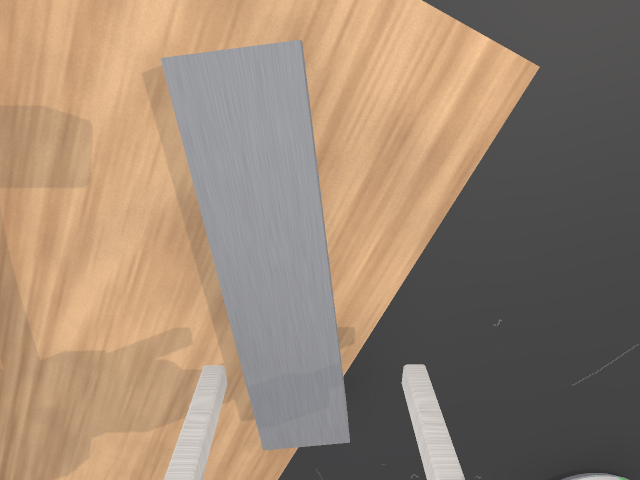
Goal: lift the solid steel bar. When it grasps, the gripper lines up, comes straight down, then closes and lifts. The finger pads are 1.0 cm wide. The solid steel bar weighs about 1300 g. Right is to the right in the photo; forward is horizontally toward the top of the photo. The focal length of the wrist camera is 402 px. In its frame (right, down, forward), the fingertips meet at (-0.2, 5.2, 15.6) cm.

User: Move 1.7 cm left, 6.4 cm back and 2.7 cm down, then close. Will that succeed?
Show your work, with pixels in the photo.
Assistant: Open fingertips: (216, 431) and (348, 430)
Their height above the table: 1.0 cm
Way in: clear.
The fingers overlap it by 1.4 cm from their tips.
They meet a corner or a slope.
That's too steep for friction to hold.
Answer: No.

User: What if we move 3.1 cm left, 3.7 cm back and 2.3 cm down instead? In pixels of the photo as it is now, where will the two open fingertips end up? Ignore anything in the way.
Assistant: (178, 398) and (320, 397)

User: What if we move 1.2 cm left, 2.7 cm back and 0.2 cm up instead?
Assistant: (203, 428) and (368, 426)

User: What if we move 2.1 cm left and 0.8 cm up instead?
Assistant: (164, 391) and (348, 390)

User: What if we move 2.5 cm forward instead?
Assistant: (219, 321) and (408, 320)

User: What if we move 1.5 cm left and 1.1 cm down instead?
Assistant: (194, 355) and (359, 354)

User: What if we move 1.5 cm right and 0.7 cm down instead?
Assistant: (267, 361) and (436, 360)
